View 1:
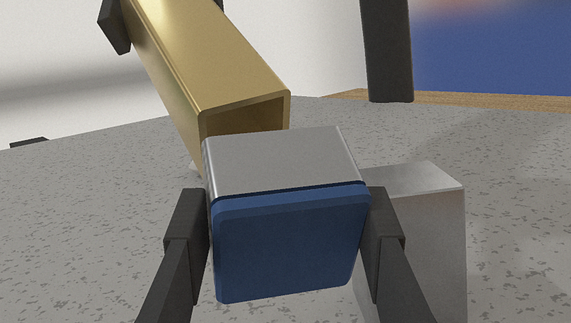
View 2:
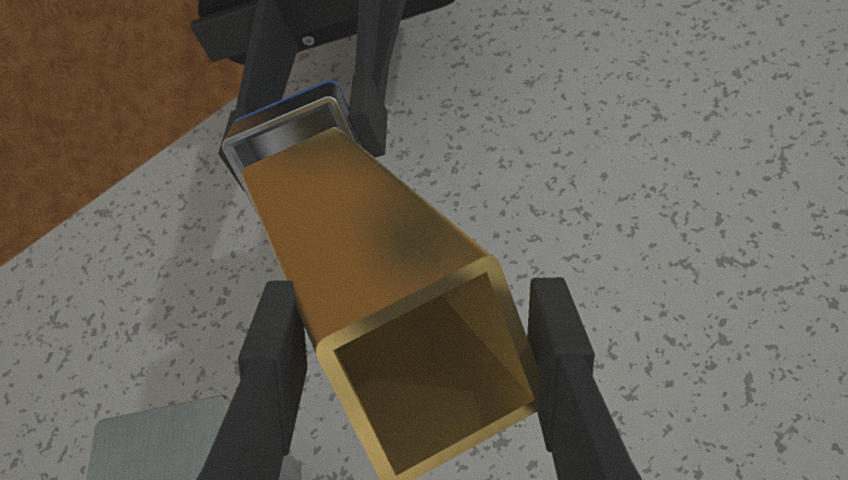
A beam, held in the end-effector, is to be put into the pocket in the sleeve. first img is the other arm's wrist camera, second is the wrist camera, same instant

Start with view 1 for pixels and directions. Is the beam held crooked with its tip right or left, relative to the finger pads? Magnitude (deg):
Right, 18°

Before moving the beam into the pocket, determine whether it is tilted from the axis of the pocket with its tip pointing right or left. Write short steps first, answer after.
Tip at (246, 138)
50 mm back along its center line: (194, 60)
If it were straight, that would be at (225, 53)
The difference has a component of 30.9 px left
At about 2.63 px/mm, that's 30.9 / 2.63 = 11.7 mm
Its rear end leans asin(11.7 / 50) = 14° that way, so its tip points right
So: Right

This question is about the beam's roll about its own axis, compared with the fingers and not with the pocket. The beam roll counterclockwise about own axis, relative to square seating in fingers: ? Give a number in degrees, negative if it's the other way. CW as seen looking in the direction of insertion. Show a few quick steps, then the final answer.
Across its tip, its midline runs from (200, 151) to (289, 126)
Square in the fingers, that would run from (205, 163) to (287, 113)
So it's rolled about 21° counterclockwise
So: 21

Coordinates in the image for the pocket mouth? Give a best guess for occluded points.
(269, 180)

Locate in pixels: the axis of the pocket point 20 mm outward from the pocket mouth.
(257, 134)

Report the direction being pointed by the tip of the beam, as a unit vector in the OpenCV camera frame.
[0.44, 0.61, -0.65]

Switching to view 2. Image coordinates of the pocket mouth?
(302, 173)

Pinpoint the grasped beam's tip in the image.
(311, 194)

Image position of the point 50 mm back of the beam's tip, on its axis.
(353, 253)

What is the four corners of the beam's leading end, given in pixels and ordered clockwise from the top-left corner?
(238, 170), (339, 124), (378, 217), (285, 262)

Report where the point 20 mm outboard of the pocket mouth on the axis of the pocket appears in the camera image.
(299, 195)

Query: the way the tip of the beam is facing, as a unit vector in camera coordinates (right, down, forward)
[-0.31, -0.31, 0.90]

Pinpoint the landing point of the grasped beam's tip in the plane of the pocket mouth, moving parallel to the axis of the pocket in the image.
(314, 172)

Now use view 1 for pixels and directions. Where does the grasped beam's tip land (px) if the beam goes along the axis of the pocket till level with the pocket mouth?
(258, 184)
